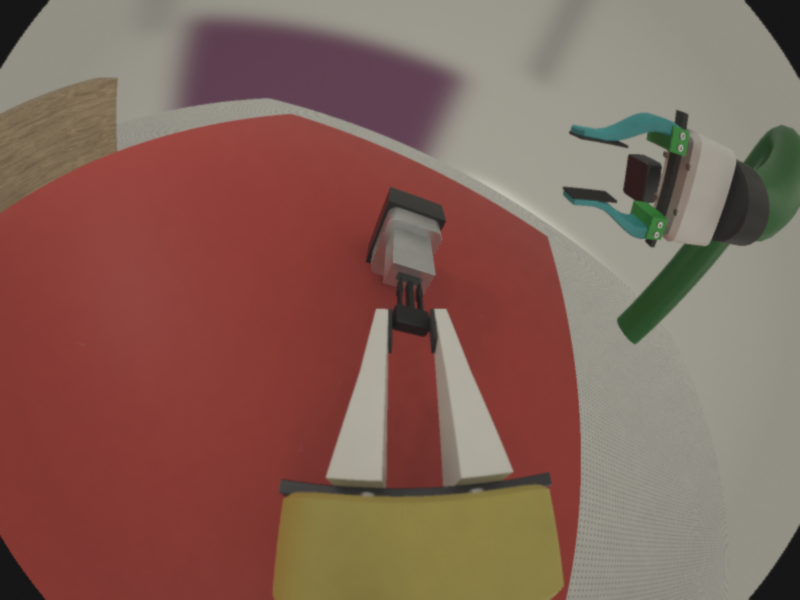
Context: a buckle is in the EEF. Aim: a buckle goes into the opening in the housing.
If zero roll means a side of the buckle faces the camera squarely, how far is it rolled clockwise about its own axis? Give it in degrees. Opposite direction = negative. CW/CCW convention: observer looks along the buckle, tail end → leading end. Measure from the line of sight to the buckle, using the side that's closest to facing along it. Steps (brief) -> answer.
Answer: Across its leading end, its midline runs from [398, 280] to [419, 286]
Square to the camera, that would run from [397, 284] to [420, 283]
So it's rolled about 24° clockwise
So: 24
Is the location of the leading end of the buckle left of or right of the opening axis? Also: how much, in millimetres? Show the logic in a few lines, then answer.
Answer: Leading end at [409, 283], opening at [409, 279]
Gap along the axis ≈ 4.3 mm
Pushed straight in, it lands at [408, 279]
Its miss has a component of 0.2 px left
Scale that way ≈ 1.51 px/mm
Offset = 0.2 / 1.51 = 0.1 mm
So: Left, 0.1 mm
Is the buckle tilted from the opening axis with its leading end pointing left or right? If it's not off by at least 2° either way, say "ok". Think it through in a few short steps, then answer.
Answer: Leading end at [409, 283]
30 mm back along its center line: [410, 315]
If it were straight, that would be at [409, 317]
The difference has a component of 0.8 px right
At about 1.74 px/mm, that's 0.8 / 1.74 = 0.5 mm
Its tail end leans asin(0.5 / 30) = 1° that way, so its leading end points left
So: ok
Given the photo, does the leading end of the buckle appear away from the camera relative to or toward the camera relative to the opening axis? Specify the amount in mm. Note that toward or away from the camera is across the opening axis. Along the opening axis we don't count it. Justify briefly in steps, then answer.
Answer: Leading end at [409, 283], opening at [409, 279]
Gap along the axis ≈ 4.3 mm
Pushed straight in, it lands at [408, 279]
Its miss has a component of 0.3 px away from the camera
Scale that way ≈ 1.17 px/mm
Offset = 0.3 / 1.17 = 0.3 mm
So: Away, 0.3 mm
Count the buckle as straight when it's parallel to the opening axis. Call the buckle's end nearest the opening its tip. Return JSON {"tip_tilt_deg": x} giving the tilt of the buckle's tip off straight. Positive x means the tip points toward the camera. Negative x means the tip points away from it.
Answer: {"tip_tilt_deg": -2}
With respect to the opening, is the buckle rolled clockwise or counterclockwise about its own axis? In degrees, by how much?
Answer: Counterclockwise, 1°
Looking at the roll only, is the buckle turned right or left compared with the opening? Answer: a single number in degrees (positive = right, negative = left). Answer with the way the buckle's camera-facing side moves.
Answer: -1
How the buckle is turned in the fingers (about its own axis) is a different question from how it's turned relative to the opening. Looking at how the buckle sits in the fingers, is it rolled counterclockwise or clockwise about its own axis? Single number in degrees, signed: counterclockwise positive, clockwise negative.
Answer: -20
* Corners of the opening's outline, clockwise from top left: [398, 271], [423, 279], [419, 286], [394, 279]
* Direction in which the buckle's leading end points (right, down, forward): [0.00, -0.66, 0.75]
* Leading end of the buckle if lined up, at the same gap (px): [409, 283]
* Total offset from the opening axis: 0.3 mm
